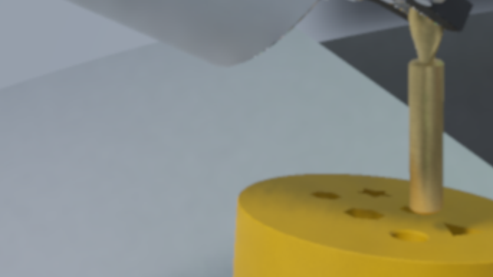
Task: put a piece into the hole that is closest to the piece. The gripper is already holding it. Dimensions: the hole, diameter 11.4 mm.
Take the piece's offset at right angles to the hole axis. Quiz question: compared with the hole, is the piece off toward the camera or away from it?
Away from it
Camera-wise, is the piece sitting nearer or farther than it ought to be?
farther
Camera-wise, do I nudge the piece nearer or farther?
nearer
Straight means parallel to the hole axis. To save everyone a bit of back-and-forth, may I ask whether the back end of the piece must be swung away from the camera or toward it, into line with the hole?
Away
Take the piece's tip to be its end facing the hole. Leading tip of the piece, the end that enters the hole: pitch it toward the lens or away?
Toward the lens
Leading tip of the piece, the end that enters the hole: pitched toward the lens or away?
Away
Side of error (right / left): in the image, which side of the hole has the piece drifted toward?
Right
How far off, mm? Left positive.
-4.1 mm
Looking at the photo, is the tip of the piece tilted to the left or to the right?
To the right.
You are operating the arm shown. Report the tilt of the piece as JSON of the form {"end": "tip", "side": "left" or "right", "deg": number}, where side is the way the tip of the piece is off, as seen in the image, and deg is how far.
{"end": "tip", "side": "right", "deg": 8}
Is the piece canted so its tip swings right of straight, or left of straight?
Right
